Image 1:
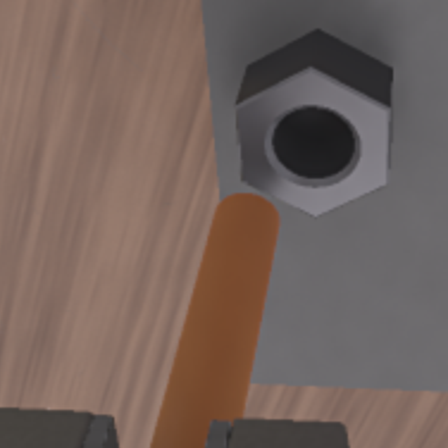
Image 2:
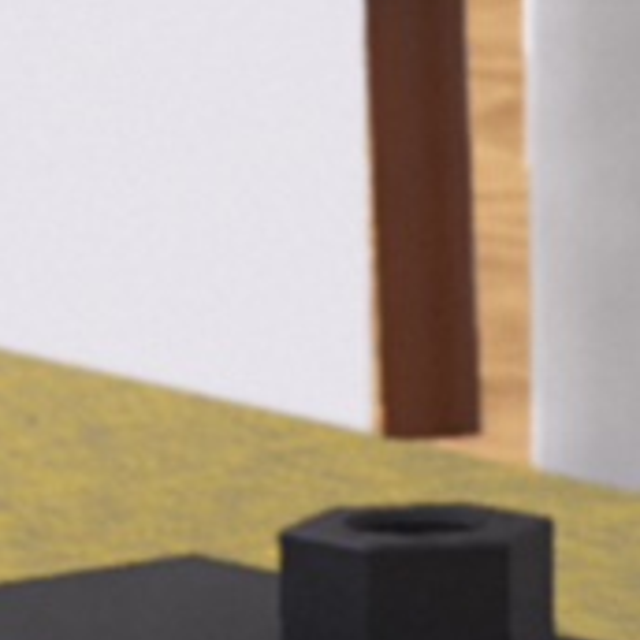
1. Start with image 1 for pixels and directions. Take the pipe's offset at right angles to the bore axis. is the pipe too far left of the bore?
yes
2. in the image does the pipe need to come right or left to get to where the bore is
right
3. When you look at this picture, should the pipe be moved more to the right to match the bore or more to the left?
right
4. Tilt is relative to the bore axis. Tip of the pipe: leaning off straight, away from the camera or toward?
Toward
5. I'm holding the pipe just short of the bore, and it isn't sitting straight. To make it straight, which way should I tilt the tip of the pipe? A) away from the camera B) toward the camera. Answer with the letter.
A
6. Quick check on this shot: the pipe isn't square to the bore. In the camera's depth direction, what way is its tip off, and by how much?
Toward the camera, 2.5°
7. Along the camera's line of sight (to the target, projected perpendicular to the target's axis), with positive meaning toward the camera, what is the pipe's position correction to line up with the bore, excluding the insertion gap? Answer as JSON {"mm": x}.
{"mm": 9.2}
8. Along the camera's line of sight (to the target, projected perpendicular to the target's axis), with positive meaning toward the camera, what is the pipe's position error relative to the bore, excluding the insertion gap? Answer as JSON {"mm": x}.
{"mm": -9.2}
